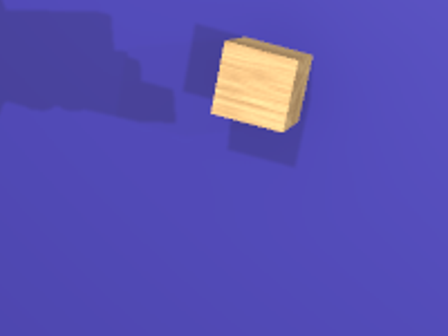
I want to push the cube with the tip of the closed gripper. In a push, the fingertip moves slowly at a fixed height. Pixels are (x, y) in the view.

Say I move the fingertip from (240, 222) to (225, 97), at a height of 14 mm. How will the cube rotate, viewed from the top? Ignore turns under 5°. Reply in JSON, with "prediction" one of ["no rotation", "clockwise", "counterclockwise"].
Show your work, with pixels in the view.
In the view, it goes mostly up.
The center of mass is at (263, 83).
The push's line passes left of the center of mass.
Pushing up, left of the center of mass, turns it clockwise.
Answer: {"prediction": "clockwise"}
